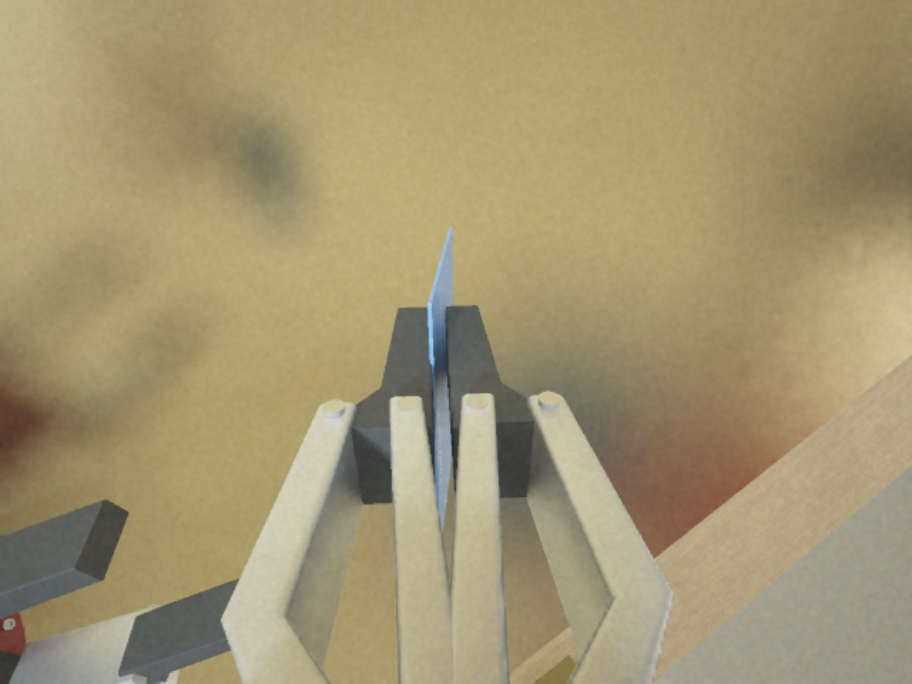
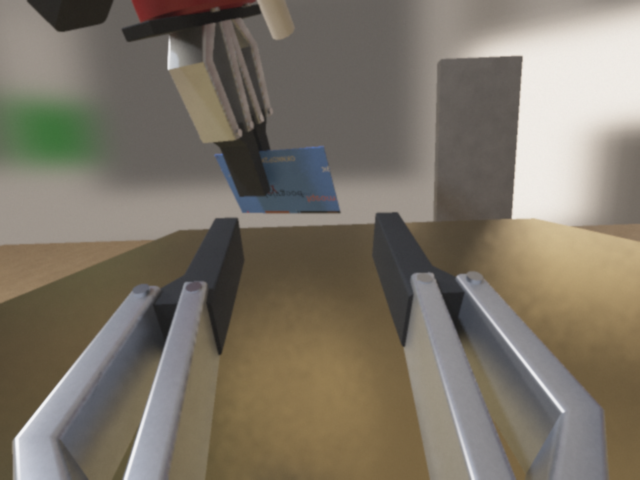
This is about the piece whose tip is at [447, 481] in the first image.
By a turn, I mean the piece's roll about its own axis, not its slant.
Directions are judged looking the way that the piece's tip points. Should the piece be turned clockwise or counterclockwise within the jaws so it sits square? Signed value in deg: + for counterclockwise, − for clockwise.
8

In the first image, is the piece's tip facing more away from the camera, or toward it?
Away
